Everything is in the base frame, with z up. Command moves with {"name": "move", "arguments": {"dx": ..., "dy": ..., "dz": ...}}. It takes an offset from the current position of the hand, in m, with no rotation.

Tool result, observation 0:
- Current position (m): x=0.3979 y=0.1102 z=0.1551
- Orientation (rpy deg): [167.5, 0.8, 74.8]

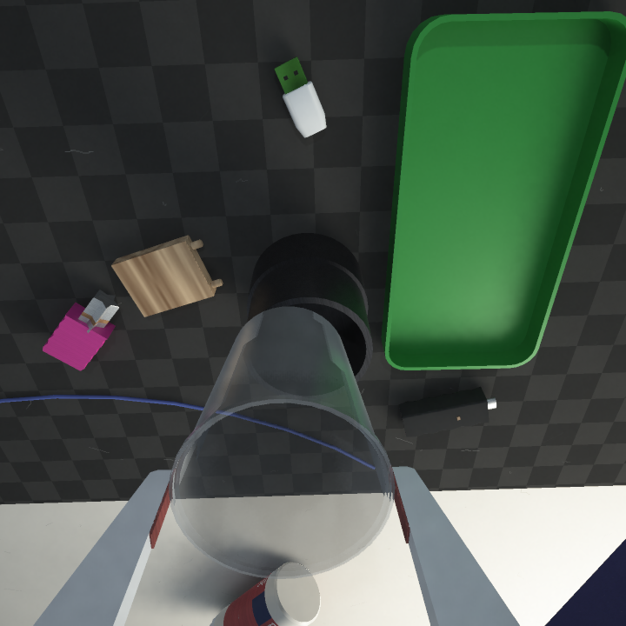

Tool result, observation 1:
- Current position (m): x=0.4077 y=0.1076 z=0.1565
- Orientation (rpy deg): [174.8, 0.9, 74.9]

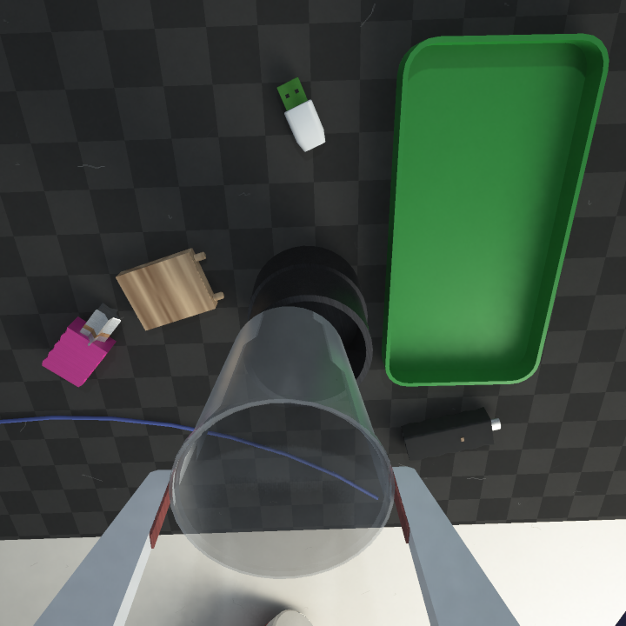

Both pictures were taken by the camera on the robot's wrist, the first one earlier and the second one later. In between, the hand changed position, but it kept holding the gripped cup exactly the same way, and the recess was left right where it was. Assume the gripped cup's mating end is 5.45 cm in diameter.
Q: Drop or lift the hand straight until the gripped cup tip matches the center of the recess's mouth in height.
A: {"name": "move", "arguments": {"dx": 0.0000, "dy": 0.0000, "dz": -0.0058}}
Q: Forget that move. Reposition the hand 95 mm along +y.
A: {"name": "move", "arguments": {"dx": 0.0000, "dy": 0.0950, "dz": 0.0000}}
